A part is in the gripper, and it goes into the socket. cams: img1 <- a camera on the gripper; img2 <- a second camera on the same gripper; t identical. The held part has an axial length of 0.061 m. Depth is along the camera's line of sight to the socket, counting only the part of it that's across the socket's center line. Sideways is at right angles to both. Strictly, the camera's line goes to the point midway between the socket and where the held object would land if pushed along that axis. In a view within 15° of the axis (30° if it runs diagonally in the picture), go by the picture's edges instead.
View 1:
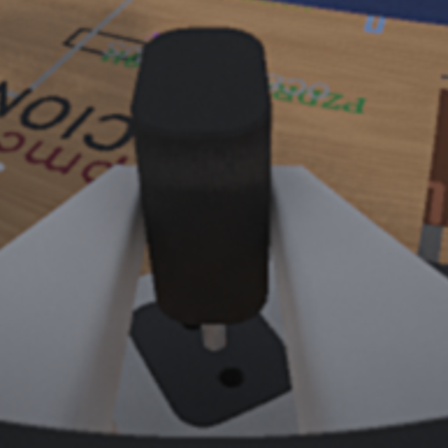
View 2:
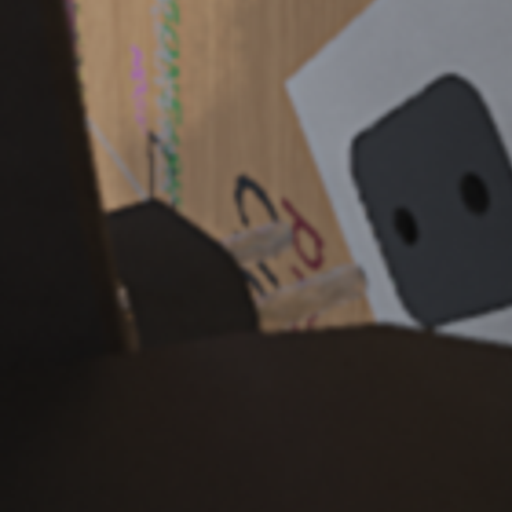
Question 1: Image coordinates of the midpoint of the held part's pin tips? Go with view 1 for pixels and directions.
(214, 308)

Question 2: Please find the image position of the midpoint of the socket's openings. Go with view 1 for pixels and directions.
(211, 348)

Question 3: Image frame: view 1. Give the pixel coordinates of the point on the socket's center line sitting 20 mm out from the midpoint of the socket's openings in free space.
(209, 300)

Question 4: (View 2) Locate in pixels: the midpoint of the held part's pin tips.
(321, 255)

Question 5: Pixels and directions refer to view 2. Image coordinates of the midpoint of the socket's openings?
(437, 211)

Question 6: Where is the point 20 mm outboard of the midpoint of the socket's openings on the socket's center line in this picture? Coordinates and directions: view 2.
(311, 260)

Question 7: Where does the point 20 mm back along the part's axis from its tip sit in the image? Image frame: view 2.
(173, 307)

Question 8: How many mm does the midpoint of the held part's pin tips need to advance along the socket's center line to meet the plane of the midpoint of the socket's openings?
19 mm

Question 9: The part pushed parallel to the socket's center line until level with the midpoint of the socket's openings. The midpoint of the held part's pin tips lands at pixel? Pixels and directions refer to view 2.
(444, 206)

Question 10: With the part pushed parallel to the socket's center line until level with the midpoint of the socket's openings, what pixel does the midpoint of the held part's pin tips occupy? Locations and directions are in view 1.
(216, 354)

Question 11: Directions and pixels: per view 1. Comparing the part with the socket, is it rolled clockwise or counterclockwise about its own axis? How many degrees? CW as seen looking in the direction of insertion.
clockwise, 28 deg

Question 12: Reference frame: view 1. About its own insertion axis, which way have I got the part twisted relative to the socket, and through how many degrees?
Clockwise, through 28 degrees.

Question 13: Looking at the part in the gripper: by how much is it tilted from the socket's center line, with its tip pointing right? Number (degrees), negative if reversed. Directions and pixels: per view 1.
1

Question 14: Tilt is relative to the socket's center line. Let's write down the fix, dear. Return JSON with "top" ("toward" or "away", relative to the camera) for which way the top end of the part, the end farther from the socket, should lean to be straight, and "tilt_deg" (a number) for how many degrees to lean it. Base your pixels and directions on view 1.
{"top": "toward", "tilt_deg": 2}

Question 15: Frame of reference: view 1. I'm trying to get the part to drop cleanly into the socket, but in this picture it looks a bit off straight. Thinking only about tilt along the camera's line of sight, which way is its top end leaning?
Away from the camera

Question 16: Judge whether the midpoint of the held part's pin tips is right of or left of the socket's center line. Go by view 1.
right

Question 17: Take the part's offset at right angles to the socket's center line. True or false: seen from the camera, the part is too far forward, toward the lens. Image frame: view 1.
True

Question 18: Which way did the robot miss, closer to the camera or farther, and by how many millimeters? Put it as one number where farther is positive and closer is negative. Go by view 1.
-2 mm

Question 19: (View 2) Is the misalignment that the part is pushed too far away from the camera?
No

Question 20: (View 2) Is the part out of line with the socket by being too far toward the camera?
Yes
